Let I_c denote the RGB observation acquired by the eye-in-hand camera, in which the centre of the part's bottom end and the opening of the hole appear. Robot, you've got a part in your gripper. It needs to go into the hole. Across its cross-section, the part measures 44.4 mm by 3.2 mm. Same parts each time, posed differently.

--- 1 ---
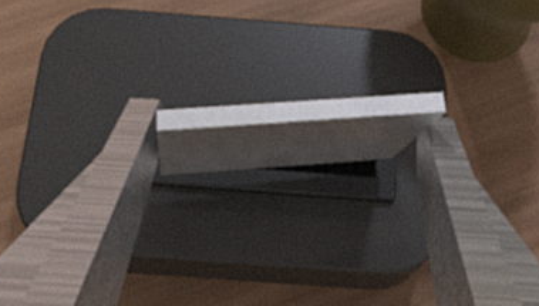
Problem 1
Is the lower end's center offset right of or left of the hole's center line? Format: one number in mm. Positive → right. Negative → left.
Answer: +2.6
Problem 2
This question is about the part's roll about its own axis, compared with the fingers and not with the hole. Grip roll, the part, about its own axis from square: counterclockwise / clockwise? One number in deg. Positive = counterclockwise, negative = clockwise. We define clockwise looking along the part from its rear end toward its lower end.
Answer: +9
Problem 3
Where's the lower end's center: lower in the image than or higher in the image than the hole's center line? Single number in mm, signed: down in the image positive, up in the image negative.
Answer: +1.7
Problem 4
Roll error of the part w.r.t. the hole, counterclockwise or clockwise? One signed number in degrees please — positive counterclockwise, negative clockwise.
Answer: +9
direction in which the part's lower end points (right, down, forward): [-0.12, 0.35, 0.93]

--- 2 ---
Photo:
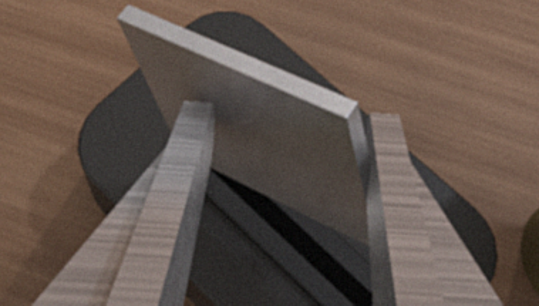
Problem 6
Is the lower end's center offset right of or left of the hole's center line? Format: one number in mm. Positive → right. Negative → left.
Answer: -2.3
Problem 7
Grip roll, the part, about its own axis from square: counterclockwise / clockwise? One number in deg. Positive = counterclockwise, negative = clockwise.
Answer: -29
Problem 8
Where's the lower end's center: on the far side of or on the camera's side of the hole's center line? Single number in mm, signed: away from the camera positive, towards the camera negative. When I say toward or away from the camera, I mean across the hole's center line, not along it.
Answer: +1.2
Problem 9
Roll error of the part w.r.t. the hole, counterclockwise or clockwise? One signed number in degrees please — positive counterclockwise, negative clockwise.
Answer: +11
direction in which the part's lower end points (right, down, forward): [0.16, 0.66, 0.74]

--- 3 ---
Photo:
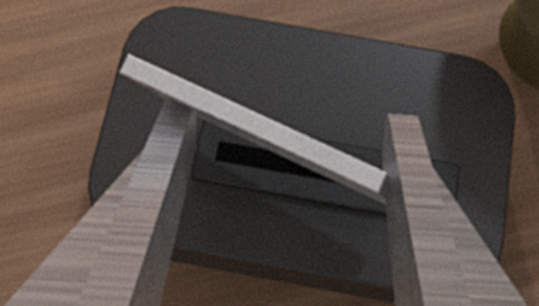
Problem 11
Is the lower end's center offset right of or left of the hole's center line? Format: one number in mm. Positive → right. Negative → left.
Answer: -7.6
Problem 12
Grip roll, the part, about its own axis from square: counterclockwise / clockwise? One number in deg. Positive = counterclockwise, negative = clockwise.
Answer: -22
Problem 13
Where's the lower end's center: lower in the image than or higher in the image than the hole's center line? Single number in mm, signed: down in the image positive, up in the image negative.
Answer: -1.2
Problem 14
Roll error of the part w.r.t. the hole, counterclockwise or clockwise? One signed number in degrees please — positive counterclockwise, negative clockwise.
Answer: -15
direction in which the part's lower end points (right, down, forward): [0.13, 0.28, 0.95]

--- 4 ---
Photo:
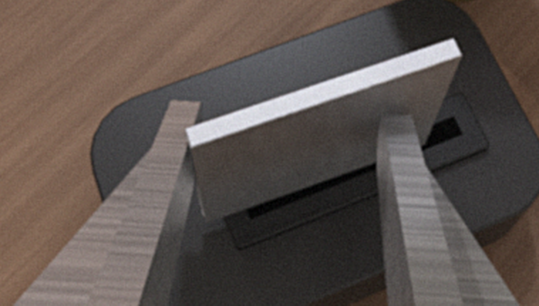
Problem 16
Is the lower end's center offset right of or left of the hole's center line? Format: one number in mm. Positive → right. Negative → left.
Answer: -7.3
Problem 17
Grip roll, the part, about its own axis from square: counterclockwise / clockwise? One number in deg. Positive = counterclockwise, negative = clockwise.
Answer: +24
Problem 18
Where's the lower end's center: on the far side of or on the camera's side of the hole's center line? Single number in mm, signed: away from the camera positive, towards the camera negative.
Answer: -4.5
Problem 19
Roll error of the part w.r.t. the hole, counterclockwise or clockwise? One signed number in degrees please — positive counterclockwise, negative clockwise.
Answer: -2
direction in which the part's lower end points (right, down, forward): [-0.04, 0.49, 0.87]
